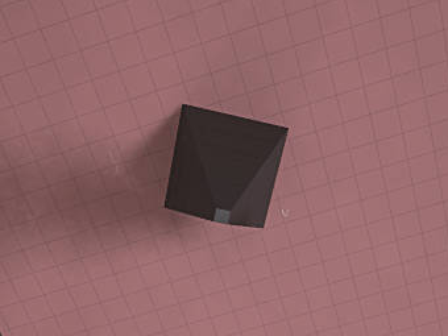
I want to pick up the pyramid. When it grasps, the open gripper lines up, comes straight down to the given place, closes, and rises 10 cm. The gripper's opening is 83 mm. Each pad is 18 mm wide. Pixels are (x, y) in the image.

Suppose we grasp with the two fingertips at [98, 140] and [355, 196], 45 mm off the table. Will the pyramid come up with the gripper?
Yes.
